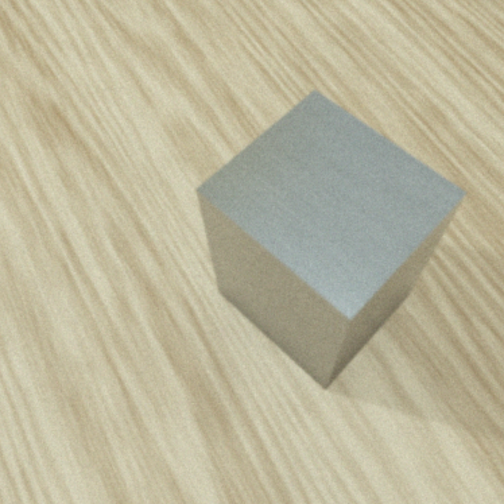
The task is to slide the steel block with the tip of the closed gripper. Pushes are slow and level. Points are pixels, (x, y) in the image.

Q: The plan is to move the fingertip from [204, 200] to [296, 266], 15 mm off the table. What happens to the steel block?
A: It slides along with almost no turn.
